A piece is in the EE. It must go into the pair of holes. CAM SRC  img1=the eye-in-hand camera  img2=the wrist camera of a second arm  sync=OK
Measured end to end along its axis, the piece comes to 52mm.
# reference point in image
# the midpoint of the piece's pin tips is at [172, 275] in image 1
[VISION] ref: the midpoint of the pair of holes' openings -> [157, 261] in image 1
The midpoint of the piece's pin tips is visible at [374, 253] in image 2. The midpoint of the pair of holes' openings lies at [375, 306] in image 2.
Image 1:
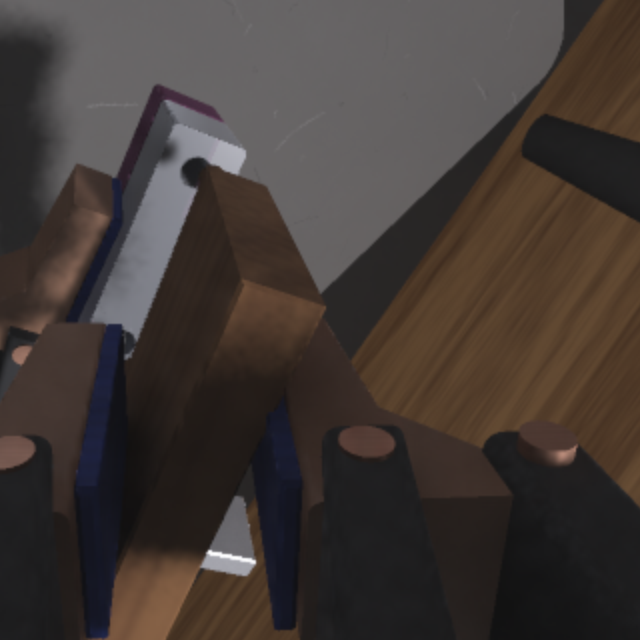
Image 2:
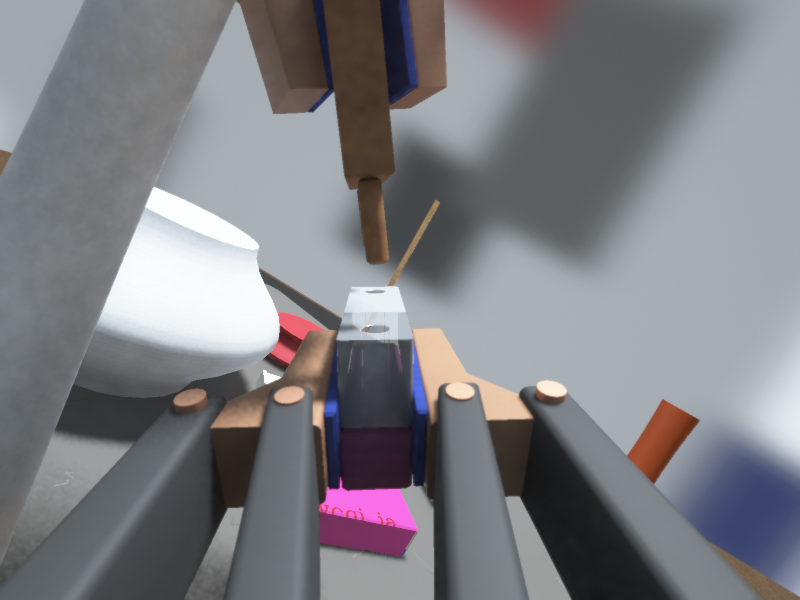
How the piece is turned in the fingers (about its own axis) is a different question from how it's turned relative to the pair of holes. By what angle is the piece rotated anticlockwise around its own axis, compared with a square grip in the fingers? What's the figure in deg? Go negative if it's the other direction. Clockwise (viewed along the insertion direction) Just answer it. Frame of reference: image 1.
-22
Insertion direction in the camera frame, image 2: [0.00, 0.98, 0.22]
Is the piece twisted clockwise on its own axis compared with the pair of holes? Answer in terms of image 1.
No
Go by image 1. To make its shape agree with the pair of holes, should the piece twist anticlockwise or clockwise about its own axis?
Clockwise
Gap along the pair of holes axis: 11.4 mm
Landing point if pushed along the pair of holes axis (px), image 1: [163, 246]
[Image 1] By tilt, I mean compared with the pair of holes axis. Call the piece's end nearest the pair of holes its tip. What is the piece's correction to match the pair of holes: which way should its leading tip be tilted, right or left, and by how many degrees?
Left, 5 degrees
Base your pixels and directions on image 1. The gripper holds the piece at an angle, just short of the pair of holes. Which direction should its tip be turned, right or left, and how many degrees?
Left, 5 degrees
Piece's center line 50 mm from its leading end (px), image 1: [194, 477]
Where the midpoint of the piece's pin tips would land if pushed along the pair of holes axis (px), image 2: [374, 303]
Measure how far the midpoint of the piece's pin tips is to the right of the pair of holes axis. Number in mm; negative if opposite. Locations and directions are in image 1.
1.8
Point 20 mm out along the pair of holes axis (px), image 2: [374, 214]
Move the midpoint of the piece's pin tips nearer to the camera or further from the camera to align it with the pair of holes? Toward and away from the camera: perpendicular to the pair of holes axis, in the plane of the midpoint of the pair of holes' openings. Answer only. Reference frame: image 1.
Further
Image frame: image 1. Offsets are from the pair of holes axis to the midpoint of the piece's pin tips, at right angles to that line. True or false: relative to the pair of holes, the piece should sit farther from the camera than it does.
True
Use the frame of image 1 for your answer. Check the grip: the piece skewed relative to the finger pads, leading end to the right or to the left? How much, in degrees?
Left, 3°
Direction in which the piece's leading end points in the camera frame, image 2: [0.09, 0.97, 0.23]
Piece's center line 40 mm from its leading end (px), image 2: [352, 54]
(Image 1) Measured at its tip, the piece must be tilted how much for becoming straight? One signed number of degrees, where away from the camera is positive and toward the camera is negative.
-3°
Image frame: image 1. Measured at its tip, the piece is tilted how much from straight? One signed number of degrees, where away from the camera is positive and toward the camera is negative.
+3°
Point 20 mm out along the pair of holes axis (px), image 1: [172, 318]
